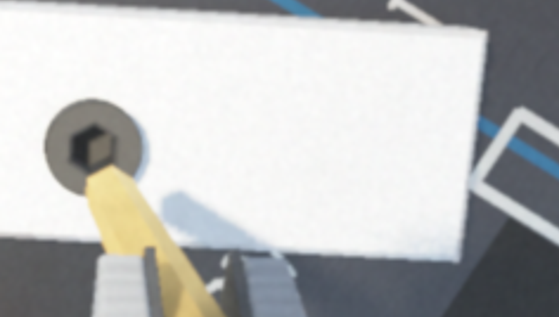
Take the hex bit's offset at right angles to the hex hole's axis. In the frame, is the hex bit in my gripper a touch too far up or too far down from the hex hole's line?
down

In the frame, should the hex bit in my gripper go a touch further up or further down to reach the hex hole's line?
up
